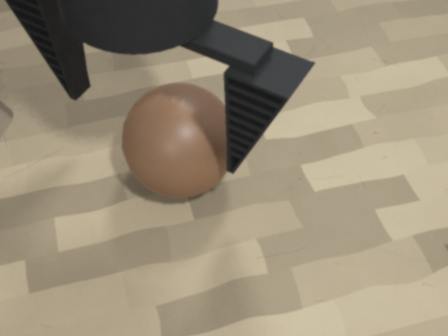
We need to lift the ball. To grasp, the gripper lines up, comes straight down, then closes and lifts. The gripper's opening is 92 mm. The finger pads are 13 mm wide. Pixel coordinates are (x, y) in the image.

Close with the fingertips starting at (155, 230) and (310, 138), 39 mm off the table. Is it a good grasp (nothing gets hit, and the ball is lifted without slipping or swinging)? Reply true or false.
false
